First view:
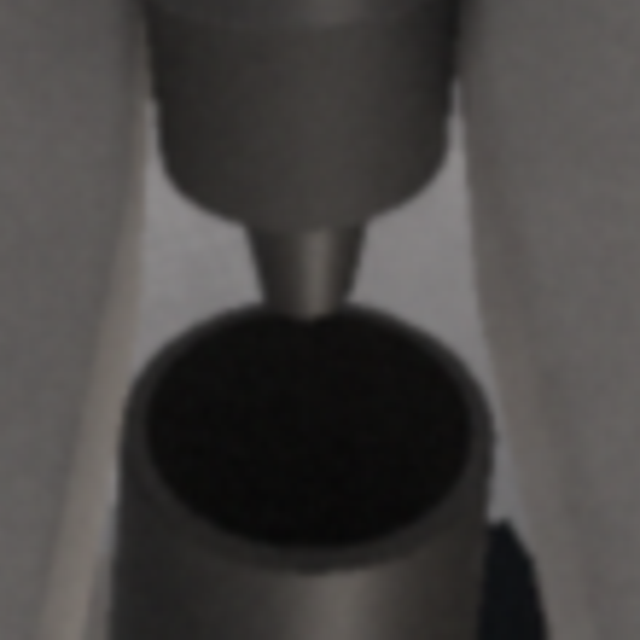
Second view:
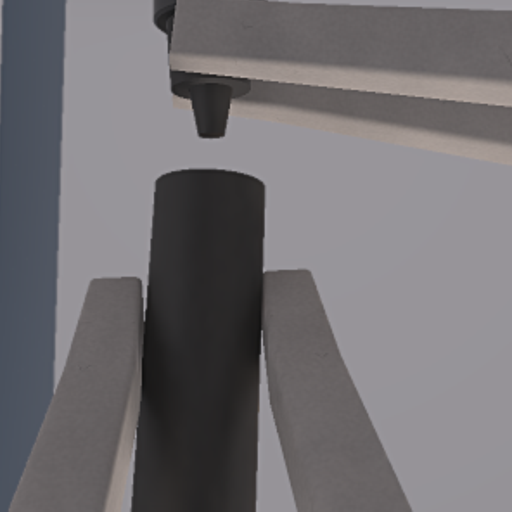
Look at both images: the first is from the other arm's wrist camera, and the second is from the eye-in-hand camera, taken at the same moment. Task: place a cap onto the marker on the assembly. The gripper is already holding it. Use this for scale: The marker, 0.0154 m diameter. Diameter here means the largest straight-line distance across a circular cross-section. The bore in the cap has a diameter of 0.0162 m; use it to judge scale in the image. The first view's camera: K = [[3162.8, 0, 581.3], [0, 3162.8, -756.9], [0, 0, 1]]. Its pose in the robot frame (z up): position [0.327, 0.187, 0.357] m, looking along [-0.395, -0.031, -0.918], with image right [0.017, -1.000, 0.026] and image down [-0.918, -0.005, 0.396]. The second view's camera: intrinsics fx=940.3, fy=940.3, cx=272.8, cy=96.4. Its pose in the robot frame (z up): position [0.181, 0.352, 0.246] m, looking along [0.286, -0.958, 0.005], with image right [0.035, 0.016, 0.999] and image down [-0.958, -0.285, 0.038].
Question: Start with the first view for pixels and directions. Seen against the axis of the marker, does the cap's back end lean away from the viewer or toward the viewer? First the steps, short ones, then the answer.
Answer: Leading end at [309, 424]
10 mm back along its center line: [296, 577]
If it were straight, that would be at [312, 587]
The difference has a component of 9.6 px away from the viewer
At about 14.44 px/mm, that's 9.6 / 14.44 = 0.7 mm
Its back end leans asin(0.7 / 10) = 4° that way, so its leading end points toward the viewer
So: away
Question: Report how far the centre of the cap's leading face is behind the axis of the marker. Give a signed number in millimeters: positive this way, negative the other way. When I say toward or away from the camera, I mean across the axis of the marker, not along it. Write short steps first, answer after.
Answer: The first view: leading end at [309, 424], marker at [307, 285]
The second view: leading end at [210, 184], marker at [211, 135]
Let g be the gap along the axis, d the offset away from the first view's camera, and s the offset to the right in the first view
s ≈ 0.0 mm
In the first view it looks 6.5 mm out along the axis: 0.79 g - 0.61 d = 6.5
In the second view it looks -0.3 mm across the axis (right is positive): -1.0 d - 0.02 s = -0.3
Solving: g = 8.5 mm, d = 0.3 mm
So: 0.3
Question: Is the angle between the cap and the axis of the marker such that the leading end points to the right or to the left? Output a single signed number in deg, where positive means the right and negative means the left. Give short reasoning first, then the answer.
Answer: Leading end at [309, 424]
10 mm back along its center line: [296, 577]
If it were straight, that would be at [312, 587]
The difference has a component of 15.4 px to the left
At about 19.94 px/mm, that's 15.4 / 19.94 = 0.8 mm
Its back end leans asin(0.8 / 10) = 5° that way, so its leading end points to the right
So: 5
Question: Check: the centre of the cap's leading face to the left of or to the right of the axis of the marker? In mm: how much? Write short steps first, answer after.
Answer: Leading end at [309, 424], marker at [307, 285]
Gap along the axis ≈ 8.4 mm
Pushed straight on, it lands at [307, 281]
Its miss has a component of 0.2 px to the left
Scale that way ≈ 20.77 px/mm
Offset = 0.2 / 20.77 = 0.0 mm
So: 0.0 mm
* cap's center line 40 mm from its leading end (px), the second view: [197, 436]
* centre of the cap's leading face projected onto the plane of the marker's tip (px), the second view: [209, 135]
